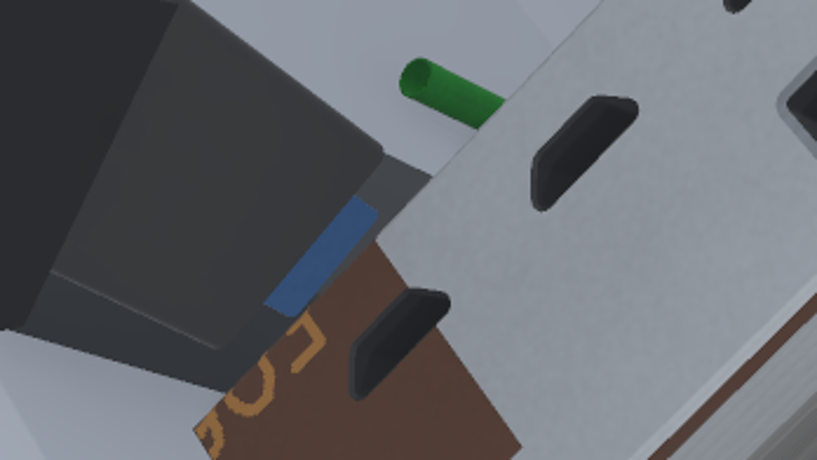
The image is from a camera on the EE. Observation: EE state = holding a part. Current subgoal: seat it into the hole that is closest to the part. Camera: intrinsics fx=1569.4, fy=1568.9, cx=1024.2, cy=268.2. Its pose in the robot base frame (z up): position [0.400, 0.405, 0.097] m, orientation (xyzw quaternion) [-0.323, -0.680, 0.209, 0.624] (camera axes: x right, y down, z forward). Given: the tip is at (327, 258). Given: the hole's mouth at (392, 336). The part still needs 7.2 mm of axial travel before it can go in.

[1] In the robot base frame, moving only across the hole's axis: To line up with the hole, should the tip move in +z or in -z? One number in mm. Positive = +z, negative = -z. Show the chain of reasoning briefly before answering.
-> Move down in the image ≈ 4.4 mm, along [0.26, 0.57, -0.78]
Move away from the camera ≈ -0.2 mm, along [-0.33, -0.71, -0.63]
z: 4.4 × -0.78 + -0.2 × -0.63 = -3.3 mm
Answer: -3.3

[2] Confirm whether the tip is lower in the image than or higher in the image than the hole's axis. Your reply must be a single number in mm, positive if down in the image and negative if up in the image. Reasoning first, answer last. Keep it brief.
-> Tip at (327, 258), hole at (392, 336)
Gap along the axis ≈ 7.2 mm
Pushed straight in, it lands at (402, 272)
Its miss has a component of 64.4 px up in the image
Scale that way ≈ 14.54 px/mm
Offset = 64.4 / 14.54 = 4.4 mm
Answer: -4.4

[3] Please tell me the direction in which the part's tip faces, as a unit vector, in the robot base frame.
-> [-0.83, 0.51, -0.23]

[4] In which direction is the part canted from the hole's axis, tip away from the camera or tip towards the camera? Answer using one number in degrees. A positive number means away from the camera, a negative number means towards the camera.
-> 3

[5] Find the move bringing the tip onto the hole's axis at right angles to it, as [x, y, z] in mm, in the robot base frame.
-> [1.2, 2.6, -3.4]

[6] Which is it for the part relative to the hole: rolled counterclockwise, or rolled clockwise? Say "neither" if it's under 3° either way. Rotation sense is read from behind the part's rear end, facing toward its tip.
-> counterclockwise

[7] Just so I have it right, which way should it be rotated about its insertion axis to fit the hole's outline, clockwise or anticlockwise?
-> Clockwise

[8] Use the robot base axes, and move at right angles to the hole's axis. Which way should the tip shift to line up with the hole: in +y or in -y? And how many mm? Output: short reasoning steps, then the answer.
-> Move down in the image ≈ 4.4 mm, along [0.26, 0.57, -0.78]
Move away from the camera ≈ -0.2 mm, along [-0.33, -0.71, -0.63]
y: 4.4 × 0.57 + -0.2 × -0.71 = 2.6 mm
Answer: +y, 2.6 mm

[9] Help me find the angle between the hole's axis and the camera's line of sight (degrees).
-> 40°

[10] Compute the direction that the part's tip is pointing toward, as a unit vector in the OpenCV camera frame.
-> [0.20, 0.36, 0.91]

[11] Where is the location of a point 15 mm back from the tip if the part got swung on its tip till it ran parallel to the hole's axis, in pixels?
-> (133, 221)
